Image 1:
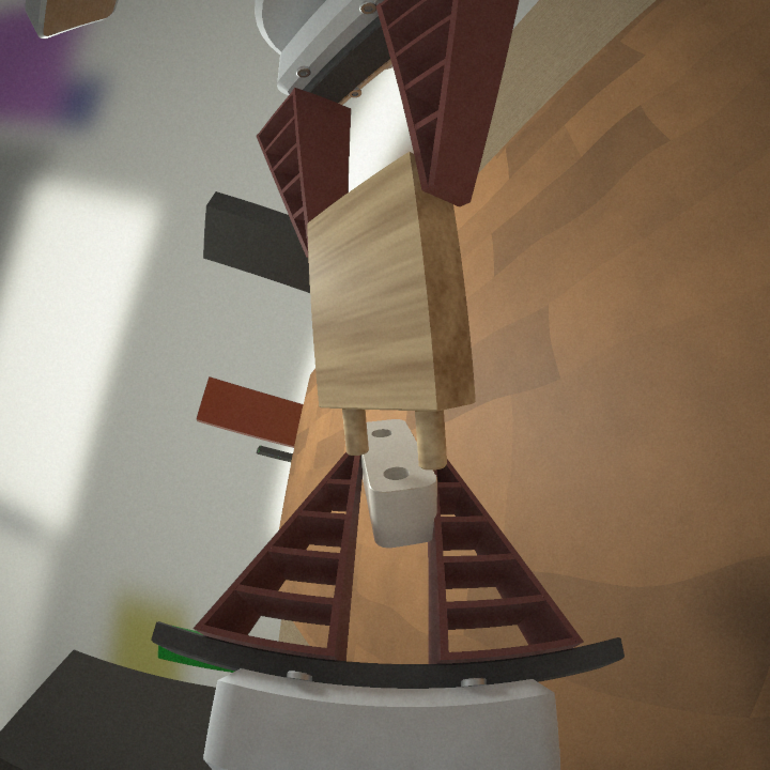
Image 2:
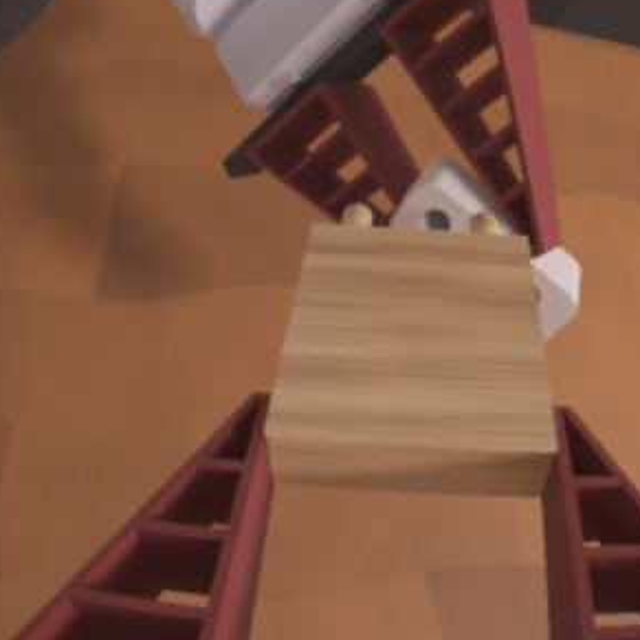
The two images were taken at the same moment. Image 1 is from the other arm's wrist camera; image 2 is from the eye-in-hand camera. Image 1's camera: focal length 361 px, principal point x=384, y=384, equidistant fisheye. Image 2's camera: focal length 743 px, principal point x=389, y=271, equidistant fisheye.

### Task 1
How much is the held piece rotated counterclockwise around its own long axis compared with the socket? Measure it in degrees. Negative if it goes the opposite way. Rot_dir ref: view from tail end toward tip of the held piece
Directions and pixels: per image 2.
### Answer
33
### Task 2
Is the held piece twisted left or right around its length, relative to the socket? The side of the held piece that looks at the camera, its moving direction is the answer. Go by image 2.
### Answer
left
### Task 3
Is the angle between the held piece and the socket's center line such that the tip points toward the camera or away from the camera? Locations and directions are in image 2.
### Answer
toward
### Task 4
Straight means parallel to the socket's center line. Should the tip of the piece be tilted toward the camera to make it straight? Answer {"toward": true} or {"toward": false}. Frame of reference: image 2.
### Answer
{"toward": false}
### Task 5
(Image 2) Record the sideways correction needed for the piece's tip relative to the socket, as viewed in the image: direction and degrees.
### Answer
Right, 13°
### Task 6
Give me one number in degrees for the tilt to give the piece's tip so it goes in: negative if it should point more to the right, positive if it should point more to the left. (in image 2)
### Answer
-13°
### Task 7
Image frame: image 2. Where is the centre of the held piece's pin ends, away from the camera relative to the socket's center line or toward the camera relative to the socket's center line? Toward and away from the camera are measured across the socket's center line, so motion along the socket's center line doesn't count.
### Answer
toward
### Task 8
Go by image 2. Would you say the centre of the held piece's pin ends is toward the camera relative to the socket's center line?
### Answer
yes
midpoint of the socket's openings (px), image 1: x=388, y=451
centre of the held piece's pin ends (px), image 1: x=391, y=459
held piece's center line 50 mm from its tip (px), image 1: x=373, y=250
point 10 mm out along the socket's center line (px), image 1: x=386, y=418
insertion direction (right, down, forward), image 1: [0.06, 0.96, 0.27]
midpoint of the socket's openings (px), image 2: x=482, y=260
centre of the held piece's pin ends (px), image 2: x=420, y=217
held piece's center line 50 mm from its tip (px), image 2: x=412, y=393
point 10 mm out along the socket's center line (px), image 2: x=475, y=281
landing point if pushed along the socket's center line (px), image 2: x=426, y=206
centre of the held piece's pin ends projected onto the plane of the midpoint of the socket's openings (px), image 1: x=392, y=482
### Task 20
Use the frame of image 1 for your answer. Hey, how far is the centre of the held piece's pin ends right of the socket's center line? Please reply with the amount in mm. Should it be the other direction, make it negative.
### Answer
0.6
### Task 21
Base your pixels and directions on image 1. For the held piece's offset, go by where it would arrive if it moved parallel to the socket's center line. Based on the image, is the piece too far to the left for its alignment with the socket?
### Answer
No
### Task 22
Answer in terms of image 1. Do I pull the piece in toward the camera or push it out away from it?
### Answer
Push it out away from the camera, 17.4 mm.
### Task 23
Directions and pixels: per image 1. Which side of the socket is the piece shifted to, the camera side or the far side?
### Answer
The camera side, 17.4 mm.
